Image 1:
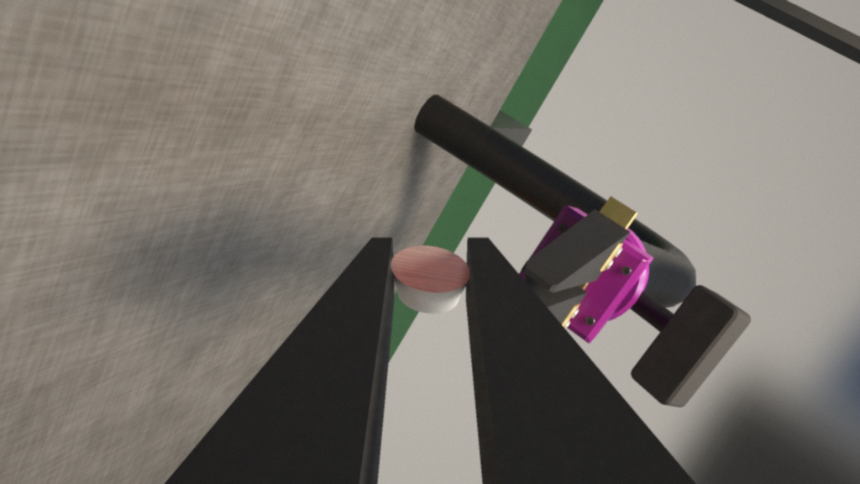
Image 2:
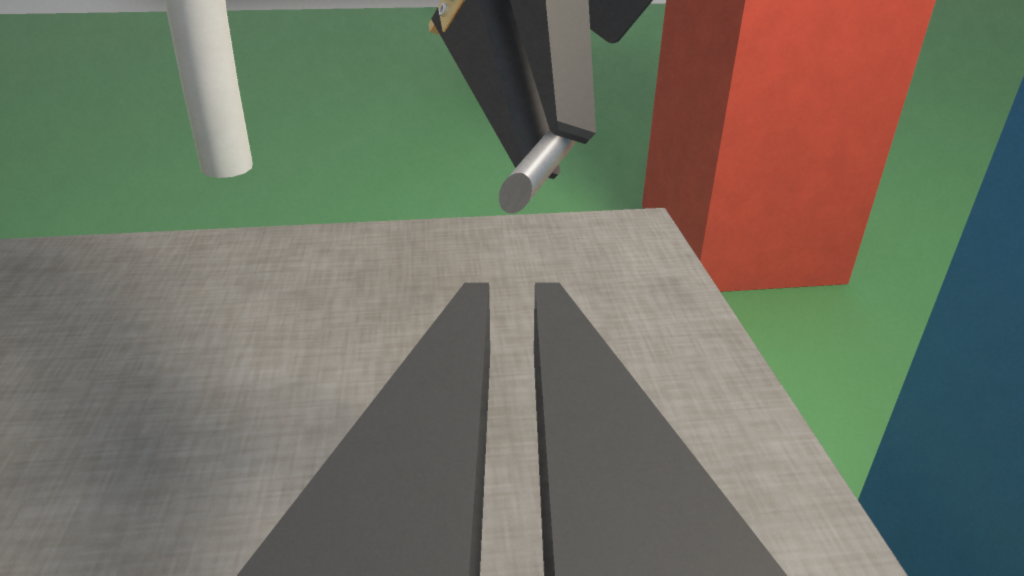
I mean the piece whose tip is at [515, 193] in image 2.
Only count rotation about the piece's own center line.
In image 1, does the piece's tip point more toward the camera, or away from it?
away
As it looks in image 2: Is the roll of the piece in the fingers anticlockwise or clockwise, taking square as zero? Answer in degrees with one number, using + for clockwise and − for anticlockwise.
-9
